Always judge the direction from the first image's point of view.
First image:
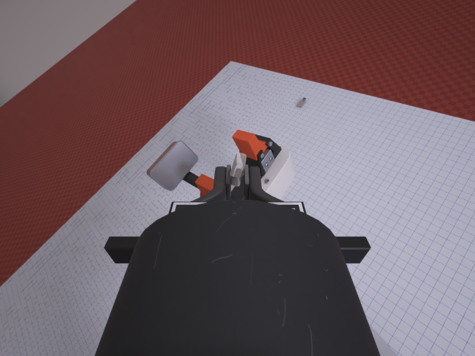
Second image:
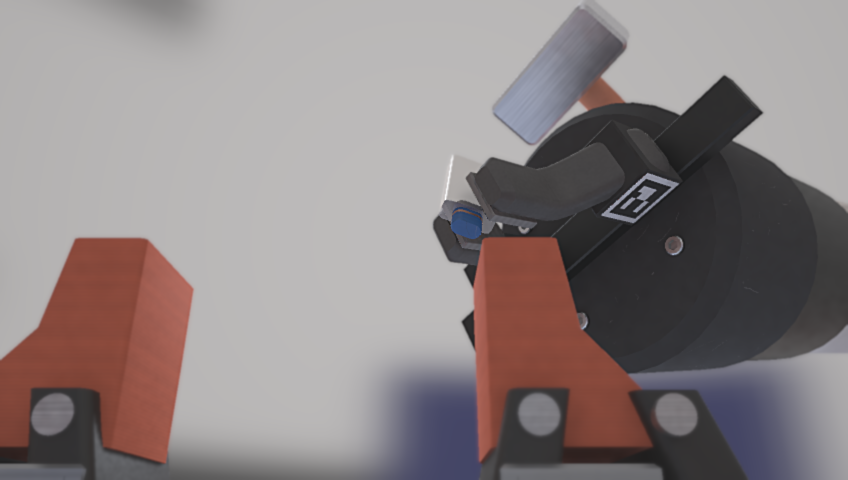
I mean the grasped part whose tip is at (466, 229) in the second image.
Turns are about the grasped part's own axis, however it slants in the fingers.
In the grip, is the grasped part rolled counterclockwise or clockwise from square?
clockwise
